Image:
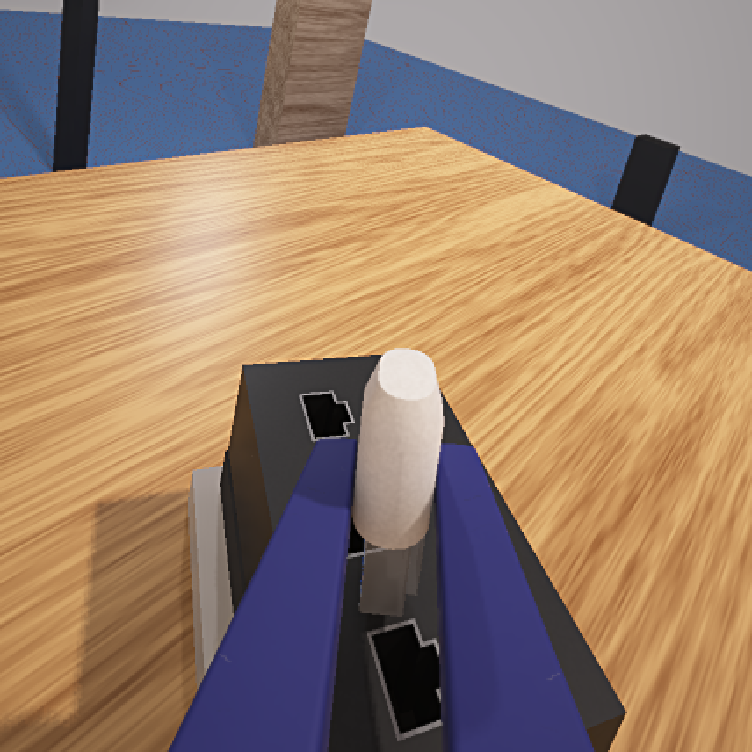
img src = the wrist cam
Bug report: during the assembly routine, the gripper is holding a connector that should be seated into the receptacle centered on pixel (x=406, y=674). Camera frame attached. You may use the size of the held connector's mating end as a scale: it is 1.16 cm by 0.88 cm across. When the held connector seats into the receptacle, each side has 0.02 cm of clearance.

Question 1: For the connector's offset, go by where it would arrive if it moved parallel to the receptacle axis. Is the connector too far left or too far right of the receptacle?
left

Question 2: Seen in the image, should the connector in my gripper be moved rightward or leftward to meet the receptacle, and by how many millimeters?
Rightward, 7.6 mm

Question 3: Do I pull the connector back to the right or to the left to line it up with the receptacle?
right

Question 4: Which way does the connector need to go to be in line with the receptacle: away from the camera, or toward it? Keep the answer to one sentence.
It needs to go toward the camera.

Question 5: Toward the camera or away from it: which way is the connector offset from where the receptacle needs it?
Away

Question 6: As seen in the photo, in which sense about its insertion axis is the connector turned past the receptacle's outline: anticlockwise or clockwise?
clockwise

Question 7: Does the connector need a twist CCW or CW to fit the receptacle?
It needs a 23° twist CCW.

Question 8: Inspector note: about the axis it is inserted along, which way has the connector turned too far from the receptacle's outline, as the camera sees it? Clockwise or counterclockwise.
clockwise

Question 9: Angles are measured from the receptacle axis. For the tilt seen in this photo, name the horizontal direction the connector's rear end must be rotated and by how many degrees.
Right, 6°

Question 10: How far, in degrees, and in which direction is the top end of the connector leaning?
6° to the left
